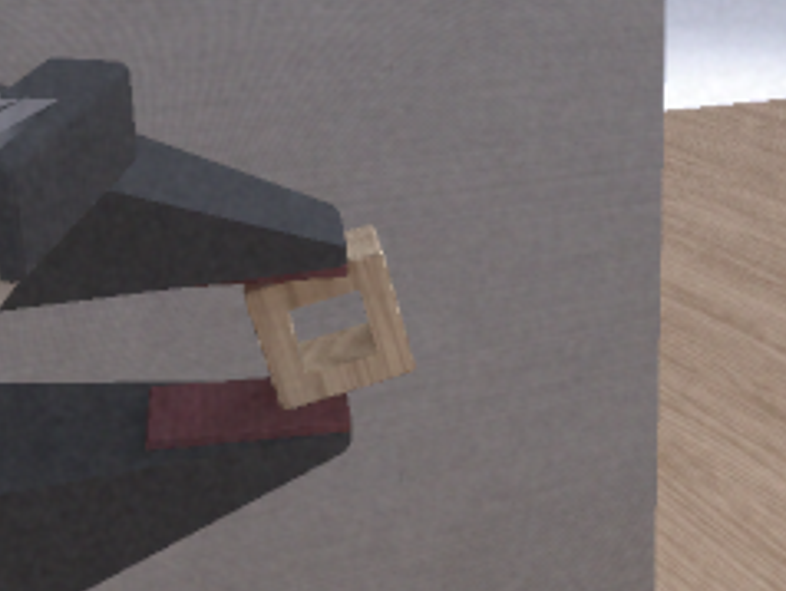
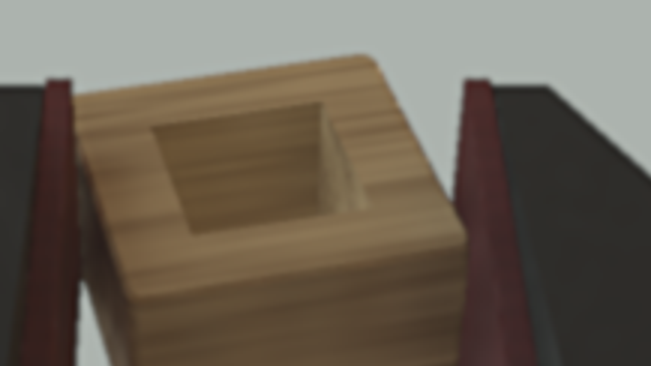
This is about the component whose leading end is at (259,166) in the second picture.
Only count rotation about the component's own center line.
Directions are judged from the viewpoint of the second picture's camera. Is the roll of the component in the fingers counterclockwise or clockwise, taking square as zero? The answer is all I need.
counterclockwise
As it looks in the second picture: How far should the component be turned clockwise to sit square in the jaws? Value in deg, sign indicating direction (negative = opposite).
14
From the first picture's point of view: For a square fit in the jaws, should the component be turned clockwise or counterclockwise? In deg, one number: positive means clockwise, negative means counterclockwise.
14
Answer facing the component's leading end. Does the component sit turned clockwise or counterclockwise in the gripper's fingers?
counterclockwise
